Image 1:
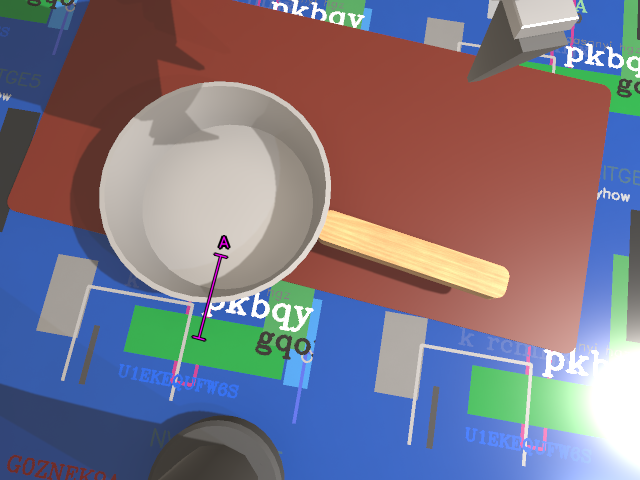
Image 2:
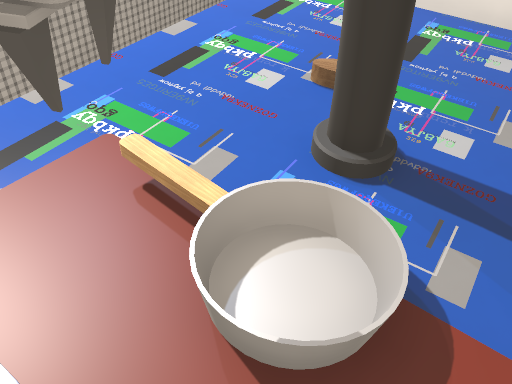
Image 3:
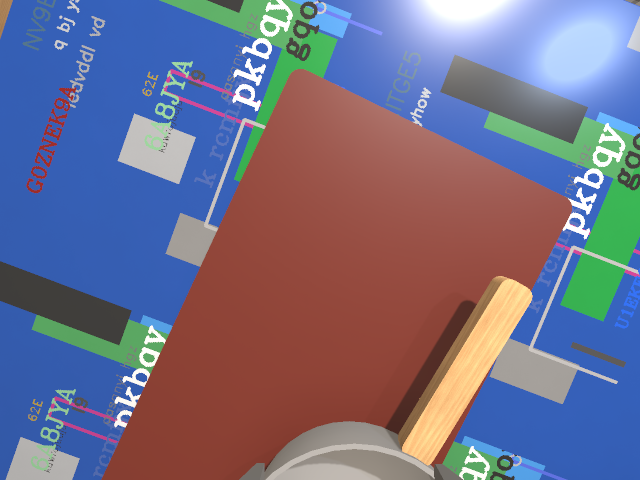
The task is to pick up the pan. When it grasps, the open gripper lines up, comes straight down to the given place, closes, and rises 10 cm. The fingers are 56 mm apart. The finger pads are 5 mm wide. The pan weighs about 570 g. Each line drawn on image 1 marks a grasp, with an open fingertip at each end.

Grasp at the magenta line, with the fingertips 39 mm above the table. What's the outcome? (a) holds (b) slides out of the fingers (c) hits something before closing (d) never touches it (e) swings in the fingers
e
